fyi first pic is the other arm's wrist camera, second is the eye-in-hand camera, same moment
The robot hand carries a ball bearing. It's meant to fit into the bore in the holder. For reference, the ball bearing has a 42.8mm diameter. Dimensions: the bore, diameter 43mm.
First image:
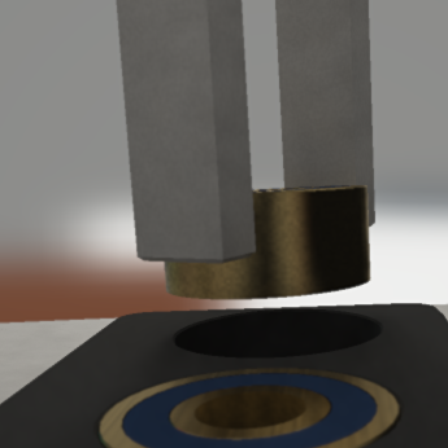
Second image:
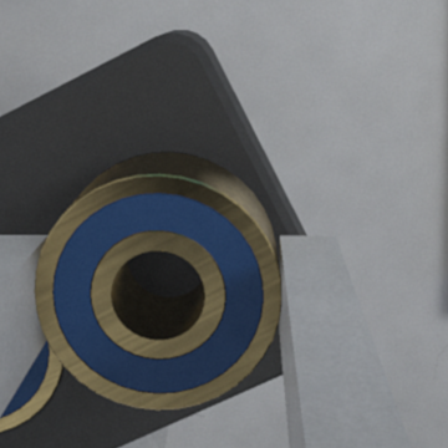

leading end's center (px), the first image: [269, 282]
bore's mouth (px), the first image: [278, 330]
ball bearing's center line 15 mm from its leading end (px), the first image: [265, 211]
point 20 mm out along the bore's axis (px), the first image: [273, 235]
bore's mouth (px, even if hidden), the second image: [168, 252]
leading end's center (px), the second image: [168, 258]
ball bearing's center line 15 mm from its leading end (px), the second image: [160, 286]
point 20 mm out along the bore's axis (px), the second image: [155, 289]
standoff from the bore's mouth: 0.010 m
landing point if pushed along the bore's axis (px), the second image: [173, 241]
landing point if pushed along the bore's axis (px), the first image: [271, 328]

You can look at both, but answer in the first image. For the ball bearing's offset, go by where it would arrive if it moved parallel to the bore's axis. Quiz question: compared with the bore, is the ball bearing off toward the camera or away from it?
Away from it

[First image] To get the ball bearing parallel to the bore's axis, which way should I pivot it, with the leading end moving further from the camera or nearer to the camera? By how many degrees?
further, 1°

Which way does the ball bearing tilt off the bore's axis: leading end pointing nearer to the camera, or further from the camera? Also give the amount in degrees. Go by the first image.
nearer, 1°

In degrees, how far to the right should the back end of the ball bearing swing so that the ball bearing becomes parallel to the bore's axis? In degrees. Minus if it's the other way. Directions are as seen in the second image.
-1

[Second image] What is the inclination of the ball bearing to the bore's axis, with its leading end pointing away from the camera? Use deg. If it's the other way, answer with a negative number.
+1

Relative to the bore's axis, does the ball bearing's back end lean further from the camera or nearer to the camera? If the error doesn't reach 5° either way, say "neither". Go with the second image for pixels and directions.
neither
